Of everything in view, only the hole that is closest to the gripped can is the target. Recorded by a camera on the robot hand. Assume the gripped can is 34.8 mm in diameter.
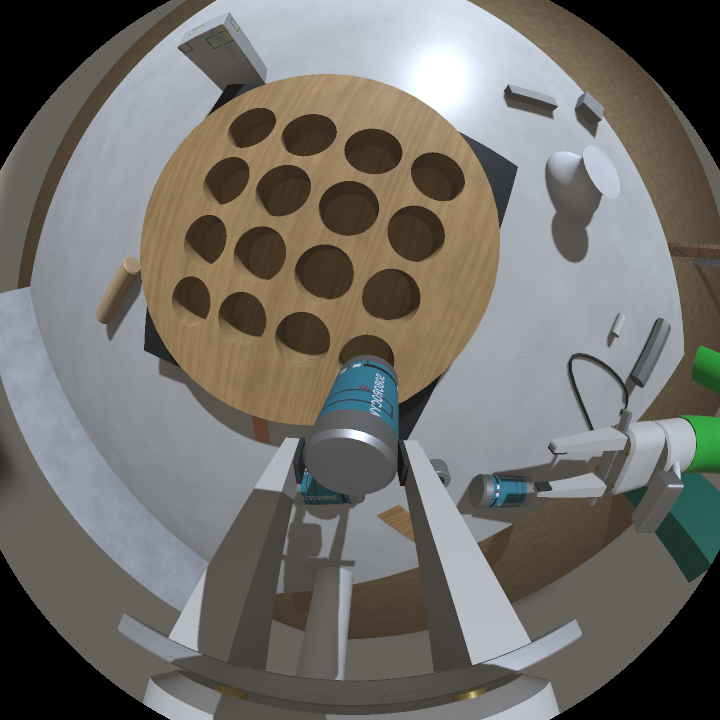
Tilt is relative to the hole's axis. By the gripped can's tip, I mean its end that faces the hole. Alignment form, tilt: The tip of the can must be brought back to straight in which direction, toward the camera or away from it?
The tip must be brought back 3° away from the camera.

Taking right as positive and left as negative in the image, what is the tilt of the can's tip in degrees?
9°

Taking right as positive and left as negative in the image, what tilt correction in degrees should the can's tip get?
-9°

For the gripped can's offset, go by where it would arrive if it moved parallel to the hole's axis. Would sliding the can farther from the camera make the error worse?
Yes
